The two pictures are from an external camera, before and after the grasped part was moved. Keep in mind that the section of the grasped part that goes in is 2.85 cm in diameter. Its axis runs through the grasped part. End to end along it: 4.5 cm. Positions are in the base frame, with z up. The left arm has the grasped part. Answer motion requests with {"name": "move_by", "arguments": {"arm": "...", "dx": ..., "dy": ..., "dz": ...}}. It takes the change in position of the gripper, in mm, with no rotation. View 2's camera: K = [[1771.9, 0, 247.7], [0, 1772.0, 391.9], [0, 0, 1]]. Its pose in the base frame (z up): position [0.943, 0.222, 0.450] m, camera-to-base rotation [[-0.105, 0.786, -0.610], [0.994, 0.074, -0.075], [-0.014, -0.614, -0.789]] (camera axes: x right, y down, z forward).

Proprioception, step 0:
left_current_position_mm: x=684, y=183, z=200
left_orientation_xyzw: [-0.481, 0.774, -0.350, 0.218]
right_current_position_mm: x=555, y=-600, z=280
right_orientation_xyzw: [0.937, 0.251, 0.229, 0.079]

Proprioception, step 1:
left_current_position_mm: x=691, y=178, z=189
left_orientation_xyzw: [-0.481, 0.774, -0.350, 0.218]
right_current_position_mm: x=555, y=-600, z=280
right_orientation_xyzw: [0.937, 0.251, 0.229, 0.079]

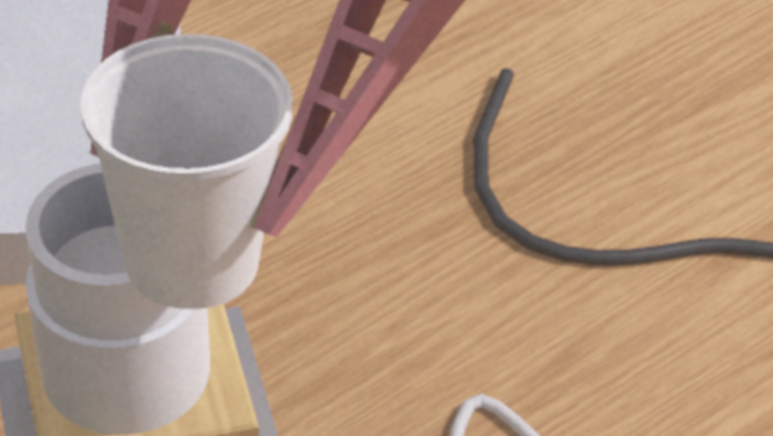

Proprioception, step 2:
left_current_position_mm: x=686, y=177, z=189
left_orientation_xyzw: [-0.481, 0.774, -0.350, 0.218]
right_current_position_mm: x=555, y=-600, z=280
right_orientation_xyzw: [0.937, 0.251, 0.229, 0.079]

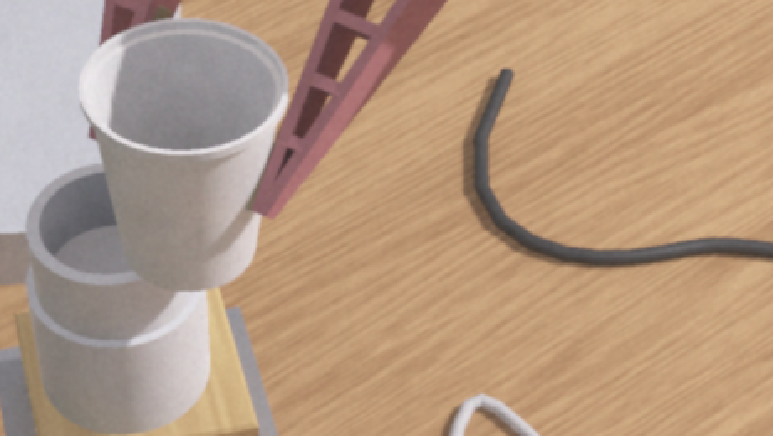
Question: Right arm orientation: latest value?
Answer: [0.937, 0.251, 0.229, 0.079]
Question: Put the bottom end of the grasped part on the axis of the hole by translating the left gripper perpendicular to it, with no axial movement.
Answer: {"name": "move_by", "arguments": {"arm": "left", "dx": -8, "dy": -19, "dz": 0}}
